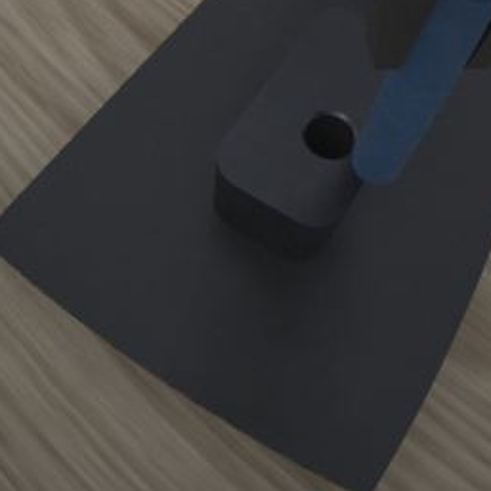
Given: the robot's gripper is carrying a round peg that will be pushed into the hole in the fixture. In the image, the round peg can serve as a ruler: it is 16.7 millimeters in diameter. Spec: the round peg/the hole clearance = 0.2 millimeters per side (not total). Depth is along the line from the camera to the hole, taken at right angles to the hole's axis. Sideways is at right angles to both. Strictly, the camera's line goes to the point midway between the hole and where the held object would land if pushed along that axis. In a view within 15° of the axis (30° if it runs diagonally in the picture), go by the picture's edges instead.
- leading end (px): (376, 161)
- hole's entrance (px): (330, 134)
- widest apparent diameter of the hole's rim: 51 px
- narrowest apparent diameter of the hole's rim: 43 px
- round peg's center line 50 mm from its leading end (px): (421, 75)
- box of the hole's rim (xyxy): [305, 112, 355, 157]
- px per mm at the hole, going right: 3.0
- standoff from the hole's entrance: 2.3 mm
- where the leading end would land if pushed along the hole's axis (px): (374, 164)
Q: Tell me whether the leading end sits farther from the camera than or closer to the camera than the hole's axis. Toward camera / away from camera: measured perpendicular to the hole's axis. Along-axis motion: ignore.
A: closer
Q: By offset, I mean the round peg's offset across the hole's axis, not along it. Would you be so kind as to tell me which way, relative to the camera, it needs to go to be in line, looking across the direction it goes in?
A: Away from the camera
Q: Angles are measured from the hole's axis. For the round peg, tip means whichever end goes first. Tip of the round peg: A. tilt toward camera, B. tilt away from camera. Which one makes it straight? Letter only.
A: A
